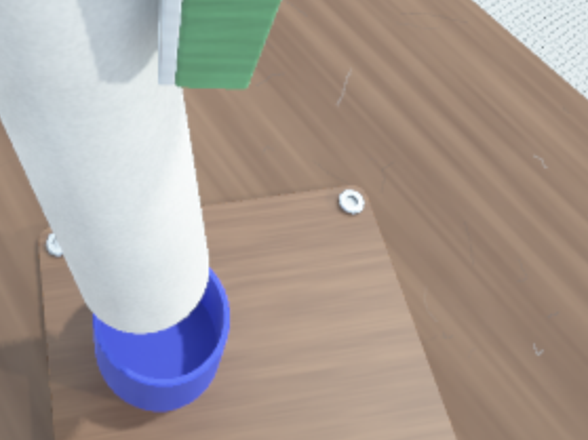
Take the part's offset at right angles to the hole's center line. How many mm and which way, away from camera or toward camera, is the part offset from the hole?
2.4 mm toward the camera.
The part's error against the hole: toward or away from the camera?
Toward
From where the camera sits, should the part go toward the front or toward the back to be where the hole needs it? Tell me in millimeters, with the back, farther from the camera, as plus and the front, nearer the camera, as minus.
+2.4 mm
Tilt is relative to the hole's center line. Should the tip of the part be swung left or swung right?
It should be swung left.
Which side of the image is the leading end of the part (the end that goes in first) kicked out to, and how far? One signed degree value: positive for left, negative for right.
-9°
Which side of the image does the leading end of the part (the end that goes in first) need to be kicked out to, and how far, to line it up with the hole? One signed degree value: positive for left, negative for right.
9°
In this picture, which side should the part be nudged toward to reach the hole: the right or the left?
It should be nudged toward the right.
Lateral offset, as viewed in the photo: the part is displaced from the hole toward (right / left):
Left
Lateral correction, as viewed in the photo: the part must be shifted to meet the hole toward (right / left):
Right
